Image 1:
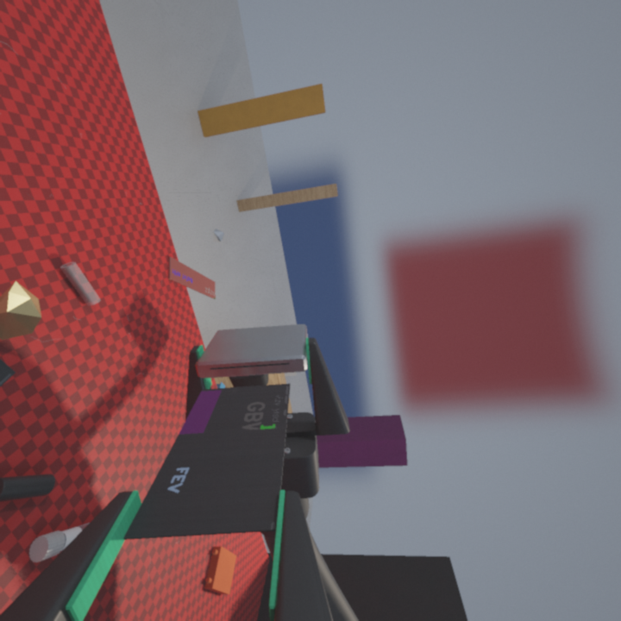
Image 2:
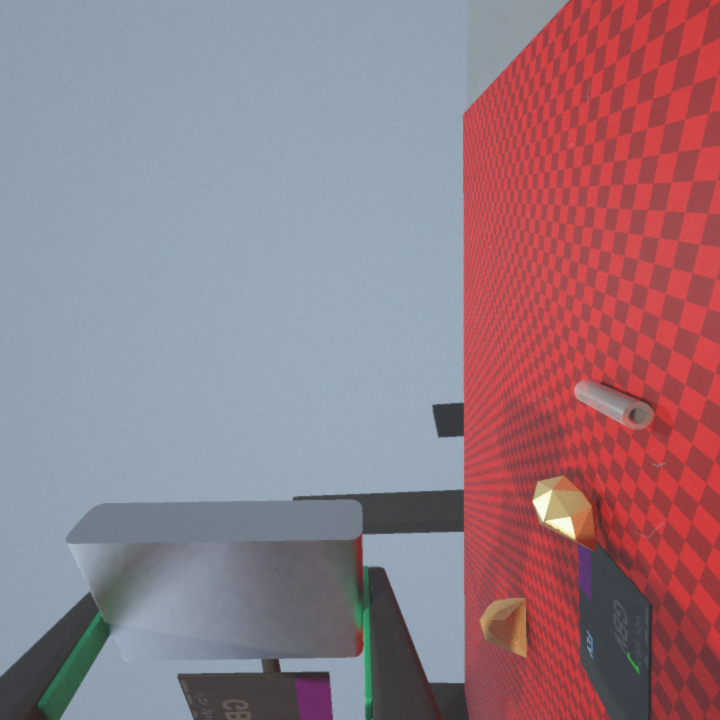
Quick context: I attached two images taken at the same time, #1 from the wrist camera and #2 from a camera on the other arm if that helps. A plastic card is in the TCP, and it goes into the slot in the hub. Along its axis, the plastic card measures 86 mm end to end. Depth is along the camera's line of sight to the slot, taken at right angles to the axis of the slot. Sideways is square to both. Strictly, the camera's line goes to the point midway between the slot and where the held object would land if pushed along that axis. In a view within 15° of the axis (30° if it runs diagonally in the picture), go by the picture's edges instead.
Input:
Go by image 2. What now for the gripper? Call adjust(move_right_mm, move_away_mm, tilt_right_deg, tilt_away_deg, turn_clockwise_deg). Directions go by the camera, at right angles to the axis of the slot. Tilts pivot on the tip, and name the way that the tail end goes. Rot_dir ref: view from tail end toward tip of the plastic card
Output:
adjust(2.1, -0.3, 0, 0, 0)
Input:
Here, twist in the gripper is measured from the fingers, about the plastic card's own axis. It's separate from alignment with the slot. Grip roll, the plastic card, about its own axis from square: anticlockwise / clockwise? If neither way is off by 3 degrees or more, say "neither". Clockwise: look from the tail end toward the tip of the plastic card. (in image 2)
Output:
anticlockwise
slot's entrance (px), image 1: [249, 366]
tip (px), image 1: [246, 386]
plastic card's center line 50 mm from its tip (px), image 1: [225, 452]
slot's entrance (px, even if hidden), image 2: [251, 633]
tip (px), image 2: [253, 673]
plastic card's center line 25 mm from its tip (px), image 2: [261, 710]
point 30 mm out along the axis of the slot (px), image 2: [262, 682]
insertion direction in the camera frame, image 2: [-0.01, -0.92, -0.40]
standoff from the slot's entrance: 22.4 mm
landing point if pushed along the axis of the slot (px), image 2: [244, 635]
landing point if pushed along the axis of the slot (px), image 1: [252, 367]
